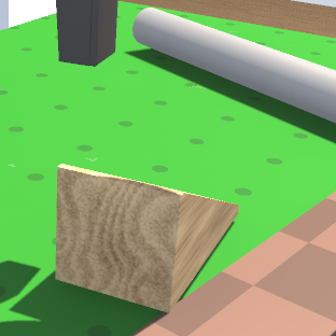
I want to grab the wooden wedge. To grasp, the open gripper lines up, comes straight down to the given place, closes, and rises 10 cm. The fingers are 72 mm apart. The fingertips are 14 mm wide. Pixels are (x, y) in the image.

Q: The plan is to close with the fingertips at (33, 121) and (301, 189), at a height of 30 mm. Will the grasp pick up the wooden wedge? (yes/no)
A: no
